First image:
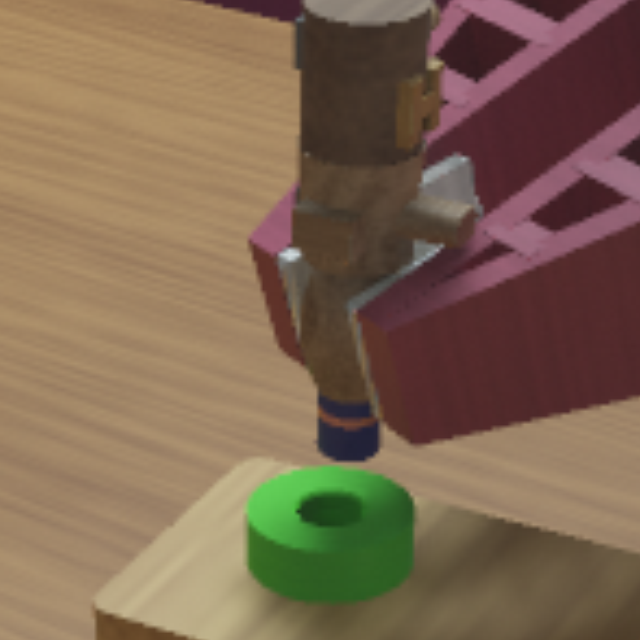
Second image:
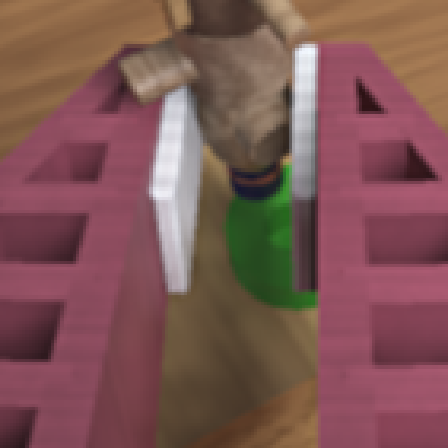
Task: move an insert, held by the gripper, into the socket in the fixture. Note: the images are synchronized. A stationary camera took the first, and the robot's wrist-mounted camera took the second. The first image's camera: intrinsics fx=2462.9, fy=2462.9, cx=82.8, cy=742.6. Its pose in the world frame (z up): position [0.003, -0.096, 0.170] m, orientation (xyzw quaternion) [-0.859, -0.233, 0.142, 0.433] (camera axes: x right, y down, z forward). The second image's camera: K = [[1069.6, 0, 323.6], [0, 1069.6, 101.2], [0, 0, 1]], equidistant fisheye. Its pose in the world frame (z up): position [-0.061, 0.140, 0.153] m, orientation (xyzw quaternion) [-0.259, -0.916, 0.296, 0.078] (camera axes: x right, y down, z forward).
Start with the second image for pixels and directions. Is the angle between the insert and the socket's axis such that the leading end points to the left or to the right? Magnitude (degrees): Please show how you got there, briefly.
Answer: Leading end at [257, 179]
20 mm back along its center line: [237, 63]
If it were straight, that would be at [243, 63]
The difference has a component of 6.1 px to the left
At about 11.06 px/mm, that's 6.1 / 11.06 = 0.6 mm
Its back end leans asin(0.6 / 20) = 2° that way, so its leading end points to the right
Answer: Right, 2°

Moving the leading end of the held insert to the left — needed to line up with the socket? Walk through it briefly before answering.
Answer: Leading end at [257, 179], socket at [296, 223]
Gap along the axis ≈ 8.7 mm
Pushed straight in, it lands at [262, 219]
Its miss has a component of 33.3 px to the left
Scale that way ≈ 8.9 px/mm
Offset = 33.3 / 8.9 = 3.7 mm
Answer: No

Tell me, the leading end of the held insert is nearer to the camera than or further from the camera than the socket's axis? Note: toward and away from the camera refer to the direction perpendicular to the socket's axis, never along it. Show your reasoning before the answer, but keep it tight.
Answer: The second image: leading end at [257, 179], socket at [296, 223]
The first image: leading end at [348, 446], socket at [330, 508]
Let g be the gap along the axis, d the offset away from the second image's camera, and s the offset to the right in the second image
s ≈ -3.7 mm
In the second image it looks 5.0 mm out along the axis: 0.49 g + 0.87 d + 0.03 s = 5.0
In the first image it looks 5.7 mm out along the axis: 0.86 g - 0.31 d + 0.4 s = 5.7
Solving: g = 8.7 mm, d = 1.0 mm
Answer: Further
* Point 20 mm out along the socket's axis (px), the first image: [334, 318]
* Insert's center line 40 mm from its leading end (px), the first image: [366, 27]
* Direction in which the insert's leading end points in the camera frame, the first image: [0.03, 0.80, 0.60]
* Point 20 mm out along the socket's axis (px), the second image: [289, 122]
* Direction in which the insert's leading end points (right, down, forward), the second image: [0.04, 0.58, 0.81]
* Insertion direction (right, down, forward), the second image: [0.01, 0.58, 0.81]
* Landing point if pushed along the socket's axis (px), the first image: [346, 527]

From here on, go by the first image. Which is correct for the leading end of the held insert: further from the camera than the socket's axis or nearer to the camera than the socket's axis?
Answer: Nearer

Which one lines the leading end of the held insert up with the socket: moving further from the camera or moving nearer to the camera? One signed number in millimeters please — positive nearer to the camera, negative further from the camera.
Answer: -3.5
